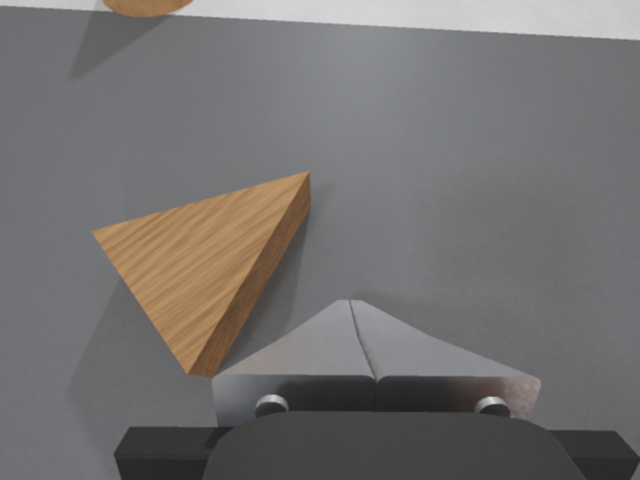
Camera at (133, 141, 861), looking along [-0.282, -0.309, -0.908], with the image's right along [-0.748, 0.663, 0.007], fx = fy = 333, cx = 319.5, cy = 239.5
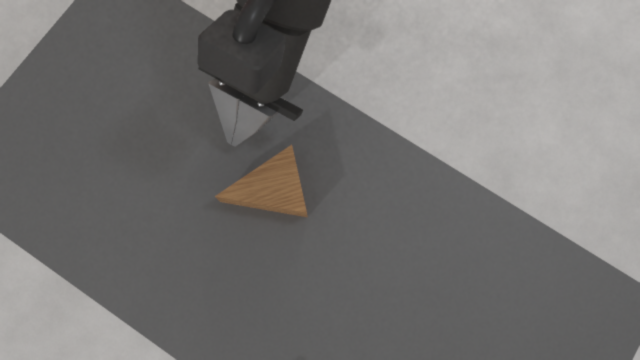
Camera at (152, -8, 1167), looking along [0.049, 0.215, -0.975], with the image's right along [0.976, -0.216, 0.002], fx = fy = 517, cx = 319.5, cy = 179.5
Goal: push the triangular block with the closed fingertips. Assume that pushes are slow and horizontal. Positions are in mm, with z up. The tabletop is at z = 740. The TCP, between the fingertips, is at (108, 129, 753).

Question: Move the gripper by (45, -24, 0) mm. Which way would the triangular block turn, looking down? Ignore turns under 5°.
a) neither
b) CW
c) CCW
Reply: b

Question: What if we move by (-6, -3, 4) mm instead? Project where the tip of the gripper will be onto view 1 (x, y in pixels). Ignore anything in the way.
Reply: (356, 286)

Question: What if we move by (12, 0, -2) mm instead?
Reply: (322, 332)
